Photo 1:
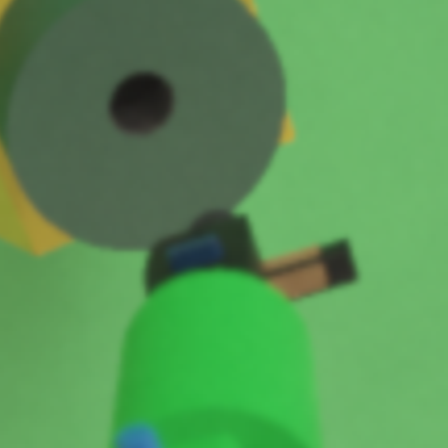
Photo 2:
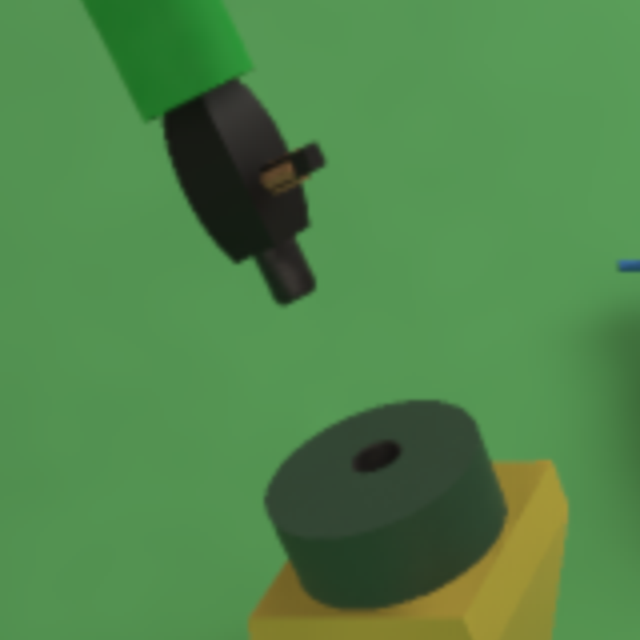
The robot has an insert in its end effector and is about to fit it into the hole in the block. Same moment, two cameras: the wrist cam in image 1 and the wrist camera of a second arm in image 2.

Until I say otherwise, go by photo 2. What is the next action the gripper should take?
Swing the insert's rear end 3° right and 20° towards the camera, pivoting on its tip. Move the insert 1.0 mm right and 0.9 mm away from the camera. Then push it straight in.
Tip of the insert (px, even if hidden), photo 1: [218, 236]
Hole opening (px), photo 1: [141, 104]
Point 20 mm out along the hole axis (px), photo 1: [208, 208]
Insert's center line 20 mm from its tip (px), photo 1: [217, 341]
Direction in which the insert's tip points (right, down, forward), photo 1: [0.01, -0.49, 0.87]
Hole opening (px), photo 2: [376, 456]
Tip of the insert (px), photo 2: [298, 298]
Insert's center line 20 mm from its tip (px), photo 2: [213, 124]
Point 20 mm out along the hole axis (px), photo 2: [314, 309]
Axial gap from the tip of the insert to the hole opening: 22.3 mm
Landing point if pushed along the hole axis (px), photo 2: [369, 463]
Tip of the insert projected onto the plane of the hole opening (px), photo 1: [143, 117]
